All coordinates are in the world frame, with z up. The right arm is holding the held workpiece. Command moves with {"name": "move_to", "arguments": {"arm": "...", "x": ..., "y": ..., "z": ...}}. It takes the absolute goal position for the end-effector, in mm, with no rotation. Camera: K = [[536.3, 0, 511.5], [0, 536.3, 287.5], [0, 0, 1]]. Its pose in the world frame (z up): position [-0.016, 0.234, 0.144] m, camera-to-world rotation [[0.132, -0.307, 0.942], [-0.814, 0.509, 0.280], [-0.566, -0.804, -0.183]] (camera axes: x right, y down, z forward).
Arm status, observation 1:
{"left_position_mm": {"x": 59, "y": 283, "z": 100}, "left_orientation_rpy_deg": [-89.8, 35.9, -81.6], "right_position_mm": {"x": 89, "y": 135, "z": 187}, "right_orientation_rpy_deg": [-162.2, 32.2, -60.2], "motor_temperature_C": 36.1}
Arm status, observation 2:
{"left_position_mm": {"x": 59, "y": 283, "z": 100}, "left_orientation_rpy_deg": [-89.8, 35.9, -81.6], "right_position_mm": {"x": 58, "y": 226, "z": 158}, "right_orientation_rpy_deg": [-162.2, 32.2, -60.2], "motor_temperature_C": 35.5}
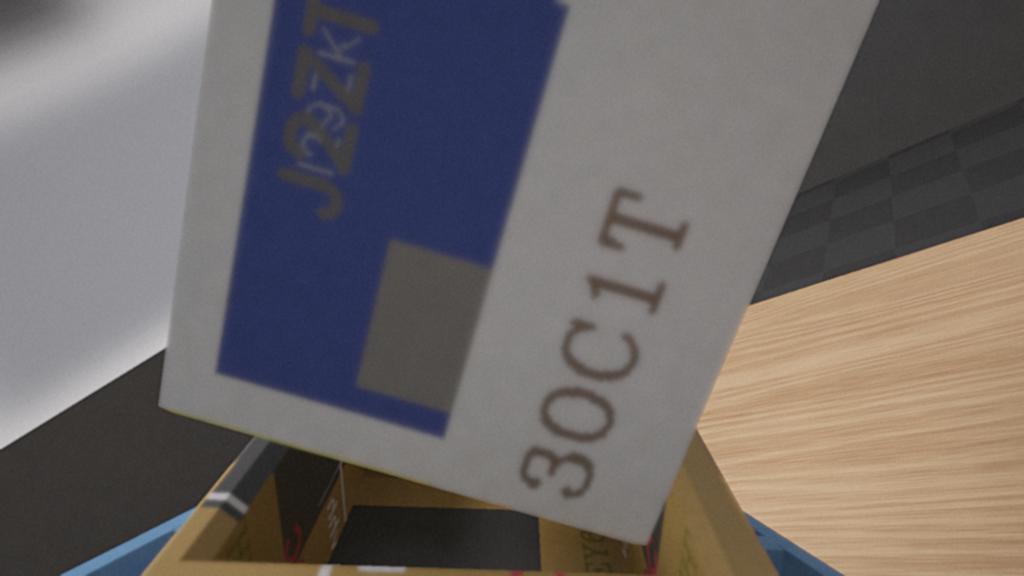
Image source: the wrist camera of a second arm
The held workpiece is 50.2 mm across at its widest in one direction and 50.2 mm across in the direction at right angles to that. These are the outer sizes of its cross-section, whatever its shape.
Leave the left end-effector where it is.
{"name": "move_to", "arguments": {"arm": "left", "x": 59, "y": 283, "z": 100}}

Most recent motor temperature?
35.5 C

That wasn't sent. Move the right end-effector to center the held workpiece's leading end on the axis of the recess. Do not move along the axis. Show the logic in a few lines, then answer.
Now at {"x": 58, "y": 226, "z": 158}
Move by {"x": 3, "y": -3, "z": -2}
x: 58 + 3 = 61
y: 226 - 3 = 223
z: 158 - 2 = 156
Answer: {"name": "move_to", "arguments": {"arm": "right", "x": 61, "y": 223, "z": 156}}
